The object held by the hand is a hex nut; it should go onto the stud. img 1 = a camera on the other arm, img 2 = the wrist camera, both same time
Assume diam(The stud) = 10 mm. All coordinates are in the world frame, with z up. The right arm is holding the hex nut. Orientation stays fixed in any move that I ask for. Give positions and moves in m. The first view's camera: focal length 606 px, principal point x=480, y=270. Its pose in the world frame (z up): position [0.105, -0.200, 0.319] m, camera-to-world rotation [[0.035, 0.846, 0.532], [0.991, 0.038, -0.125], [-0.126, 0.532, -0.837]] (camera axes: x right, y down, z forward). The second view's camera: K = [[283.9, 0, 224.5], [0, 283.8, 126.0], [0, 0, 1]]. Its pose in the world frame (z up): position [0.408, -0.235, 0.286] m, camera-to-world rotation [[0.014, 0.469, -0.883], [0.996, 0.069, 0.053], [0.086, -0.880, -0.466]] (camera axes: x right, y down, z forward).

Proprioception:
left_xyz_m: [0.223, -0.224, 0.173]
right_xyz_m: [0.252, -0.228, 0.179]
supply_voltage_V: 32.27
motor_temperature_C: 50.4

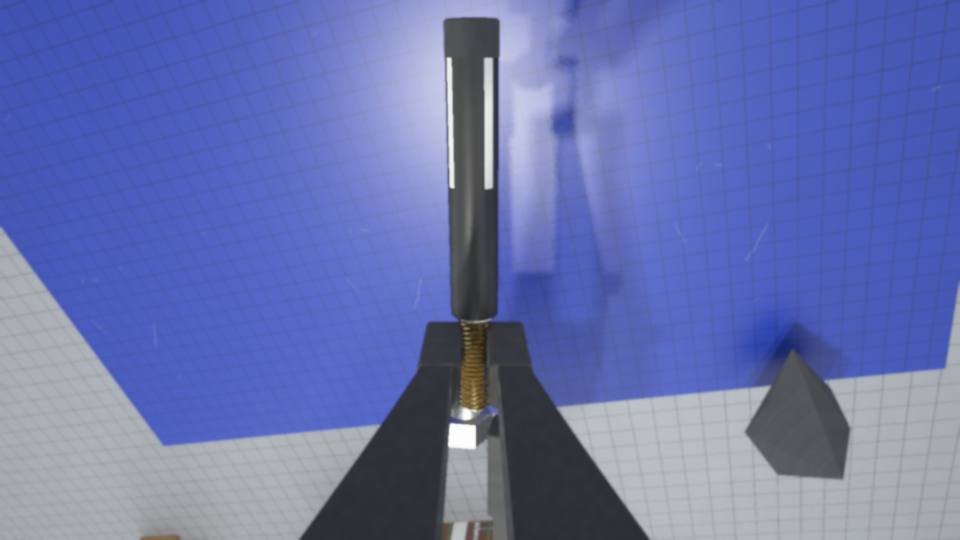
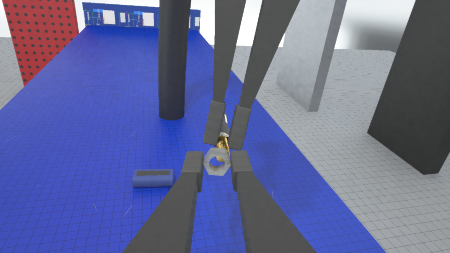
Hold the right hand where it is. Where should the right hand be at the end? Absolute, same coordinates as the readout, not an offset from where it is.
[0.252, -0.228, 0.179]

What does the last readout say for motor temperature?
50.4 C

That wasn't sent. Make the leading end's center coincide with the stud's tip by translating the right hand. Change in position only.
[-0.004, 0.004, 0.000]
